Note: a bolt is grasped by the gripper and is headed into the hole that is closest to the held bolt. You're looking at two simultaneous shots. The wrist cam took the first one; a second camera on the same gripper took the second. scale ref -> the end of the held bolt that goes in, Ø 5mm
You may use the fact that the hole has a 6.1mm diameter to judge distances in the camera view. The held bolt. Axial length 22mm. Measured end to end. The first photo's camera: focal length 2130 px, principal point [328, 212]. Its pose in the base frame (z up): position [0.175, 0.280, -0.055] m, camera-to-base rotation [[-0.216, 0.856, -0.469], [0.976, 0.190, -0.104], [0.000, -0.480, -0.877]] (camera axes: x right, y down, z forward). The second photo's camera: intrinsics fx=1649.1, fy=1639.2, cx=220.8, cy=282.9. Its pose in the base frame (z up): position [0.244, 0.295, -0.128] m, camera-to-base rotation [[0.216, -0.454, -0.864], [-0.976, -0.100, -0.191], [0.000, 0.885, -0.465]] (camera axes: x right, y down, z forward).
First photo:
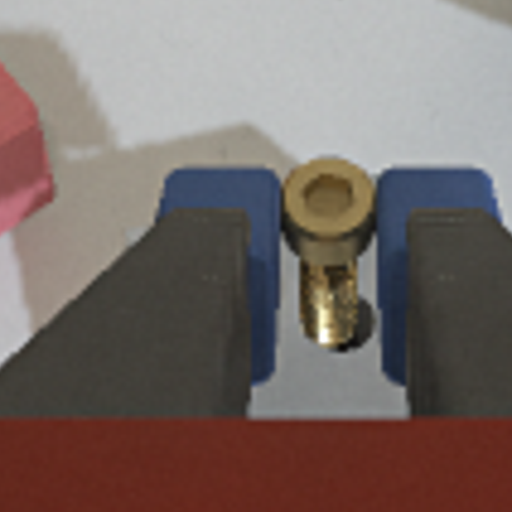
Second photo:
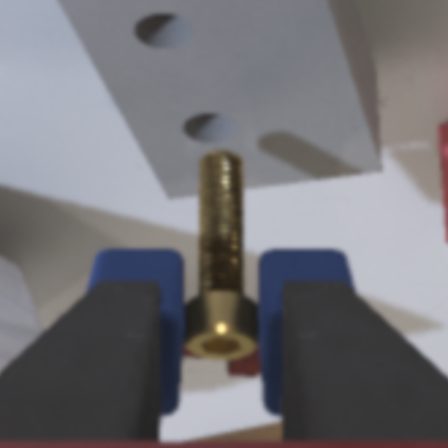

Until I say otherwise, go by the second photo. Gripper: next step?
Shift the bolt 1.2 mm to the left and 3.1 mm away from the viewer. Then slide it straight in.
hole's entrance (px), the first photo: [342, 321]
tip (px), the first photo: [328, 321]
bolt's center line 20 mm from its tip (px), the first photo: [328, 211]
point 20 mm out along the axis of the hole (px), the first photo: [343, 215]
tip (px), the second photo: [221, 161]
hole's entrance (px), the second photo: [210, 128]
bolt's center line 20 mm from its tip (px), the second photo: [221, 325]
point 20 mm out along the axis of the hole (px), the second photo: [209, 285]
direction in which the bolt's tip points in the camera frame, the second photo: [0.00, -0.89, 0.46]
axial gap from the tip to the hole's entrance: 6.2 mm
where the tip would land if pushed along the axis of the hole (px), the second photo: [221, 113]
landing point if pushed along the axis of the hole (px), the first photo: [328, 351]
